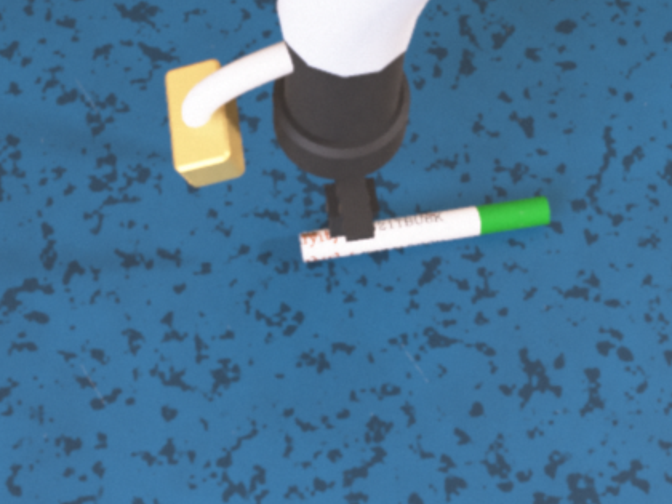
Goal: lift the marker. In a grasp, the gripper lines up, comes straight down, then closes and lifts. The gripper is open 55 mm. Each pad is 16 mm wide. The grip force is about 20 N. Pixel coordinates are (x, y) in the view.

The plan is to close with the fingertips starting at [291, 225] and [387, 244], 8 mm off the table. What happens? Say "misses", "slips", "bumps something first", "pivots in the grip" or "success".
bumps something first
